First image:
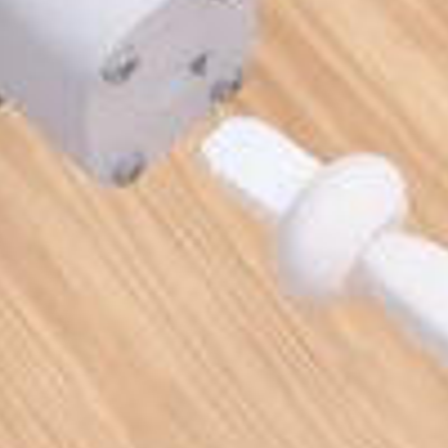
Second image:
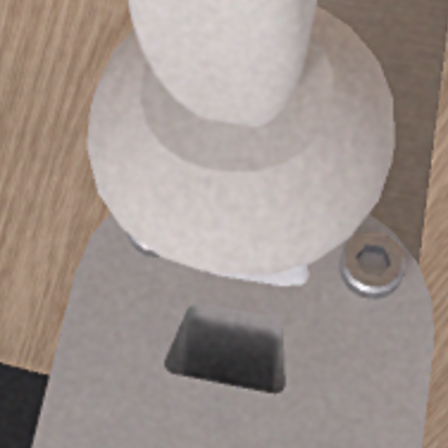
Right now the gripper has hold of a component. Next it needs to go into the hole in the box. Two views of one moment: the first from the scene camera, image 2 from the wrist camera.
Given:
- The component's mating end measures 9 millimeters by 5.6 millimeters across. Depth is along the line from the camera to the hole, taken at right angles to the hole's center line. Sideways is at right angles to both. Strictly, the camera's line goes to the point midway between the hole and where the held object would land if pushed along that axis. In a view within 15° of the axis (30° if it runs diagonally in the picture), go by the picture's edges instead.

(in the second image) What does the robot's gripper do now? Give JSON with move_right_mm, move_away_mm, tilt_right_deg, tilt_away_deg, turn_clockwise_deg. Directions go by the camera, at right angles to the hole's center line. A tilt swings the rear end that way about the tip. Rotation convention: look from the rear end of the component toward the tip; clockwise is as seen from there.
{"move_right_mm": -1.0, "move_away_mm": -4.2, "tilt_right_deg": 6, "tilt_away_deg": 0, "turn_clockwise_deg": -1}
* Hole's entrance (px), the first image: x=180, y=84
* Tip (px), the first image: x=214, y=138
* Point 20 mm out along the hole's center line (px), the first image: x=294, y=184
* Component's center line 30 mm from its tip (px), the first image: x=403, y=273
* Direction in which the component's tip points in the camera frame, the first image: [-0.79, -0.53, 0.30]
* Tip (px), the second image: x=254, y=258
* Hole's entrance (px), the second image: x=229, y=346
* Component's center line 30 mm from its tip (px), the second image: x=233, y=50
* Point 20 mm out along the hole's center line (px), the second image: x=243, y=232
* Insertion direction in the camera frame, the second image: [-0.04, 0.63, 0.77]
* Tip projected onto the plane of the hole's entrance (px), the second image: x=249, y=295
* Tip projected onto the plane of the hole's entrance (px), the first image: x=177, y=105
